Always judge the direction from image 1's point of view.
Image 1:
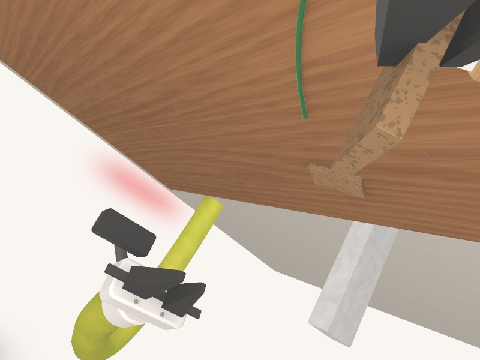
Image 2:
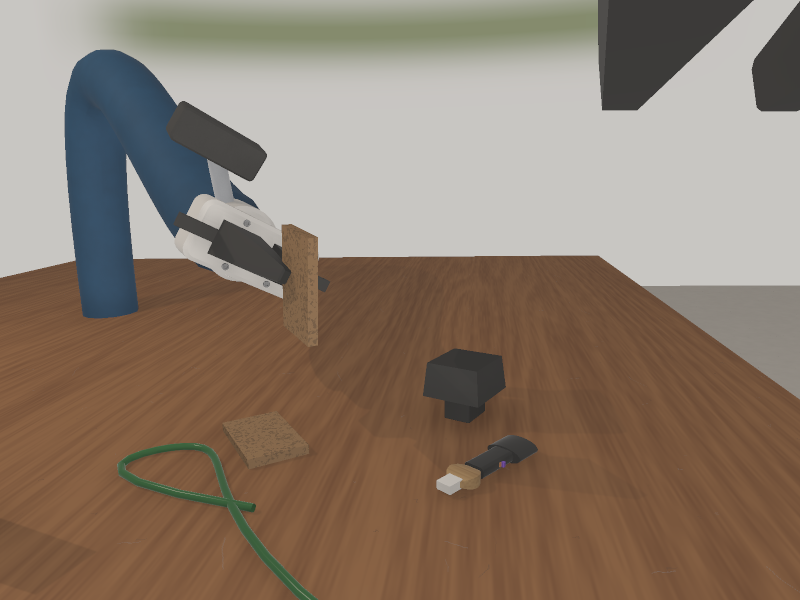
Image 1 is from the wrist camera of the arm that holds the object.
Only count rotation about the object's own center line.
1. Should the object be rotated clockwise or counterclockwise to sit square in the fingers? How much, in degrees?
29.2 degrees counterclockwise
